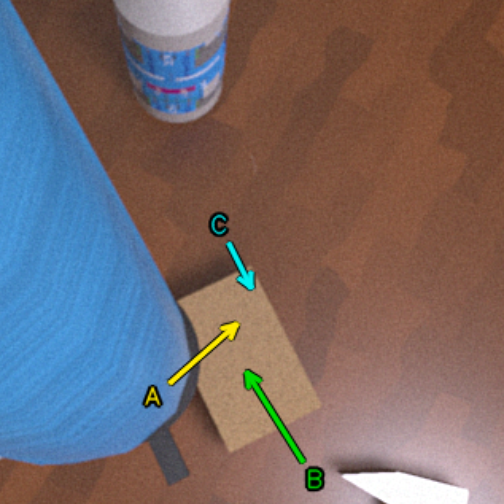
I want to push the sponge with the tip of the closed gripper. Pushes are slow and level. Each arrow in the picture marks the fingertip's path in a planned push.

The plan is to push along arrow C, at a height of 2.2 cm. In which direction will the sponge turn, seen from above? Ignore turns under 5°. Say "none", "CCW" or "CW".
CW
